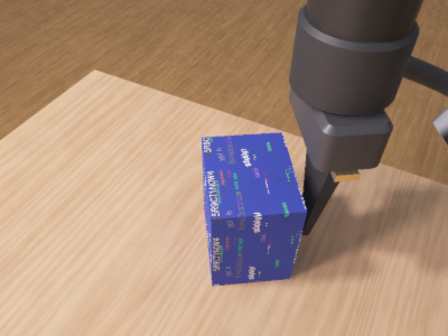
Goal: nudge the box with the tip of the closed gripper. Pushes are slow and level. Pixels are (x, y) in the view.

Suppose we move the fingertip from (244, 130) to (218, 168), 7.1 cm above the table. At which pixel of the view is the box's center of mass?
(247, 209)

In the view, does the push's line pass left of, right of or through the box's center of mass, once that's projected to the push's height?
Left of it

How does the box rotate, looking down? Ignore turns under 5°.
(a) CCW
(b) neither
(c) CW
a
